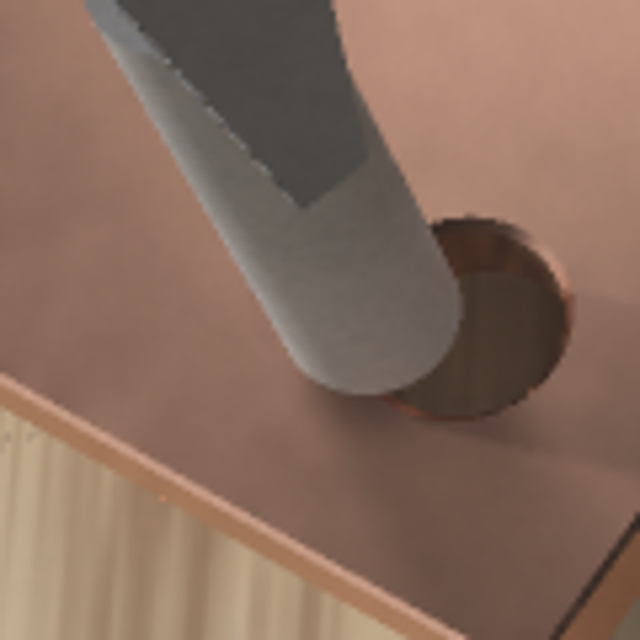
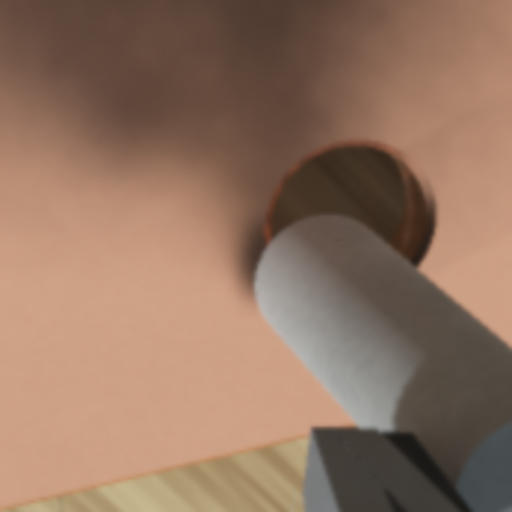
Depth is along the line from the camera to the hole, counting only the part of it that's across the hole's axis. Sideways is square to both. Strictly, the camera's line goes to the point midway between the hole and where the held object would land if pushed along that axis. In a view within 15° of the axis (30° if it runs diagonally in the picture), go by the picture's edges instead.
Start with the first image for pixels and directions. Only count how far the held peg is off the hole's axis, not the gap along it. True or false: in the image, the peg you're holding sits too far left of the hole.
True
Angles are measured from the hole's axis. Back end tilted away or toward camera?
toward
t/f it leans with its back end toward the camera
true
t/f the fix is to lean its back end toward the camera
false
